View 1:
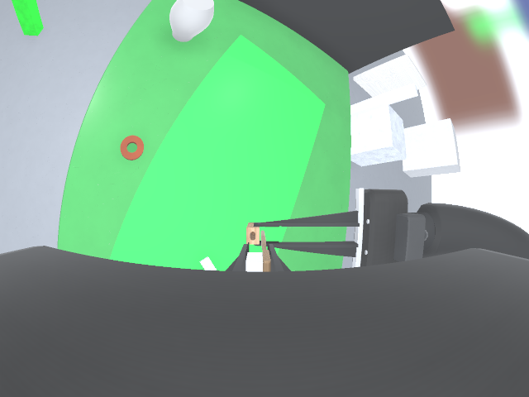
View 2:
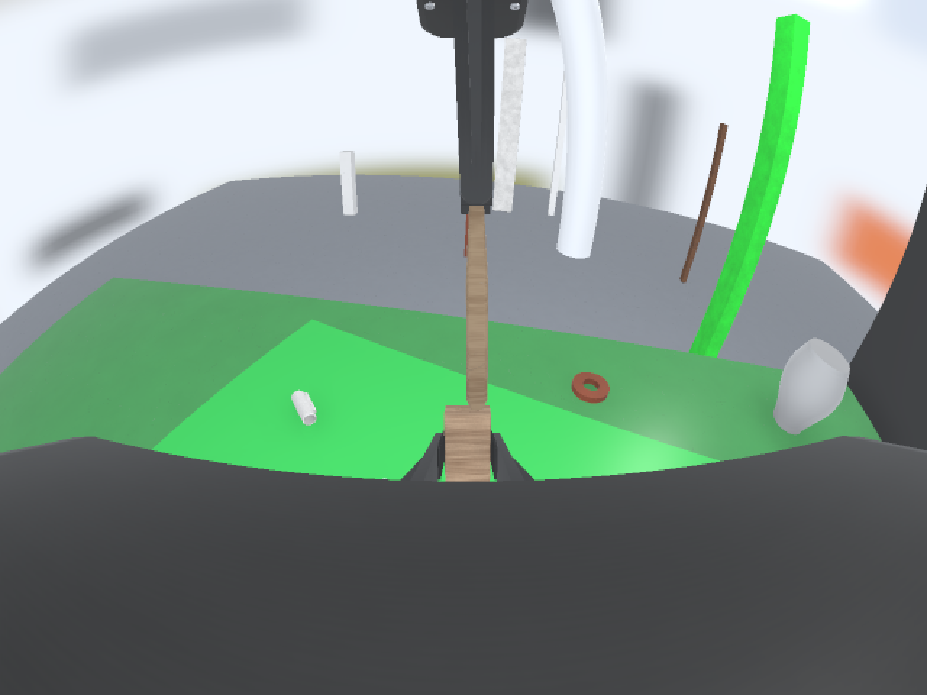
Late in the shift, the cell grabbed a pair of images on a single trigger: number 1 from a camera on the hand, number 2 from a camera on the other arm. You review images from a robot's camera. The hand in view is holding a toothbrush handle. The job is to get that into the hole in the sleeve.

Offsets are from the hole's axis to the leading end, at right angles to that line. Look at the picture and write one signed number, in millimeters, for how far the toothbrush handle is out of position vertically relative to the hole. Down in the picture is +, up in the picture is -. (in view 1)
-3.4 mm
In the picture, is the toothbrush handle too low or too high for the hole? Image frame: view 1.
It's too high in the picture.
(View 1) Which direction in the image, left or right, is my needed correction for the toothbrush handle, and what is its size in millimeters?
Left, 10.5 mm
